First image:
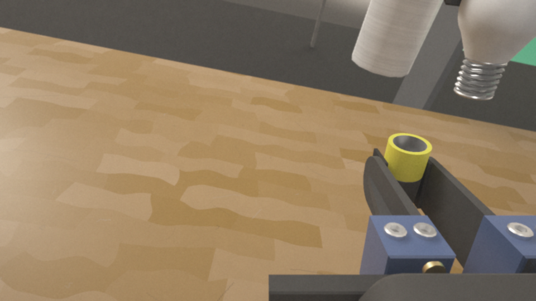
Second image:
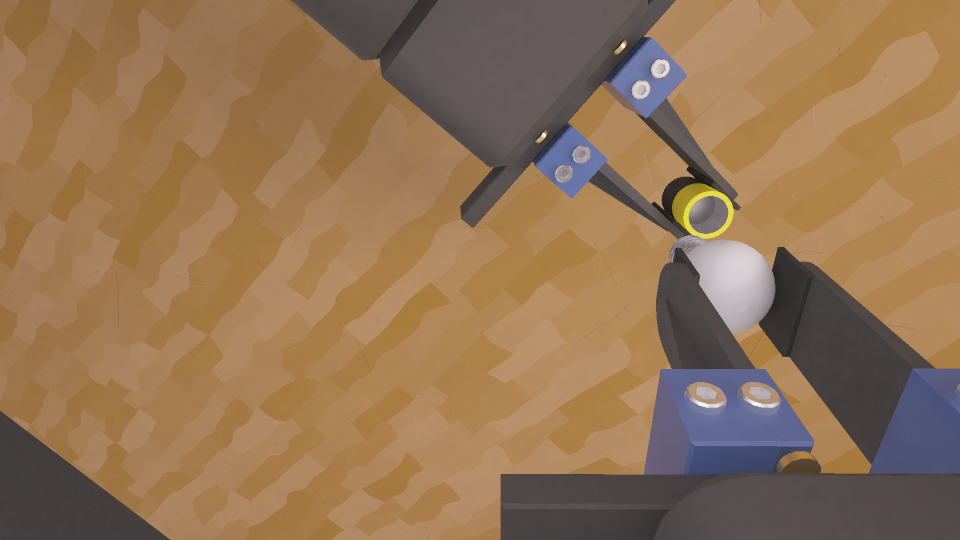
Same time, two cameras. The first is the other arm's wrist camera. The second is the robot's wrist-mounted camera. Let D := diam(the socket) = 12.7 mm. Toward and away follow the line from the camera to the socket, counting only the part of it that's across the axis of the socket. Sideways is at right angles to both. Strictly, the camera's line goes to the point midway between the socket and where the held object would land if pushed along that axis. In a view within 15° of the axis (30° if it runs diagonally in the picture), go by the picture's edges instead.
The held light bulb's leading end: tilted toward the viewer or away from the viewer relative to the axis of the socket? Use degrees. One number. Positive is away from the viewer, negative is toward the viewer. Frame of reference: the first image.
0
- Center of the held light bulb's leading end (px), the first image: [472, 93]
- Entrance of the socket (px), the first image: [409, 143]
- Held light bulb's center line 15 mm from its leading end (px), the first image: [490, 47]
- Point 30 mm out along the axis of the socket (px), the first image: [431, 68]
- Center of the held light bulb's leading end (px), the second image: [688, 254]
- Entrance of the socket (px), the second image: [708, 215]
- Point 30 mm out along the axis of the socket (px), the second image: [746, 241]
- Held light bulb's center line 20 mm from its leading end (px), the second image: [713, 278]
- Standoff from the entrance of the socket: 23.4 mm
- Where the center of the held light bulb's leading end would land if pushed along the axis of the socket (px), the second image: [666, 232]
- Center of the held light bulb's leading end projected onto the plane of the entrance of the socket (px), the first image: [450, 151]
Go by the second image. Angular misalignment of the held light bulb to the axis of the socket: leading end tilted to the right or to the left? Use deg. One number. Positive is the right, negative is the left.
0
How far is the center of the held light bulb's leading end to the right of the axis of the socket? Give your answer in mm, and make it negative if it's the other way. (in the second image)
-13.0
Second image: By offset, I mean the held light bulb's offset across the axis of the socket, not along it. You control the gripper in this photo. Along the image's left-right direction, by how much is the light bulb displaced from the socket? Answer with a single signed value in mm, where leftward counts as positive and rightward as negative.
+13.0 mm
